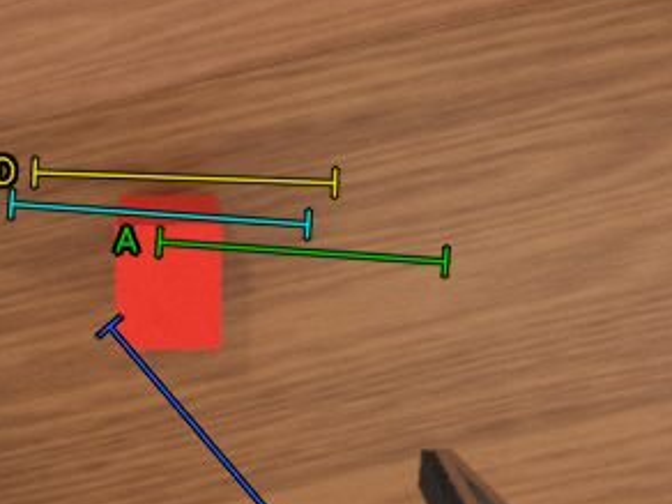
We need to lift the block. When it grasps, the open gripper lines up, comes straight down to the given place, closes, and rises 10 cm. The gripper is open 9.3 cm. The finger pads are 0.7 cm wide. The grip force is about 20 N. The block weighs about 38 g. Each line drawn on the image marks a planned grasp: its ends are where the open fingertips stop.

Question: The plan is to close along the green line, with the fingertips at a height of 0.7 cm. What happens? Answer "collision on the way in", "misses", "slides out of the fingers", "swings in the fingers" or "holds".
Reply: collision on the way in
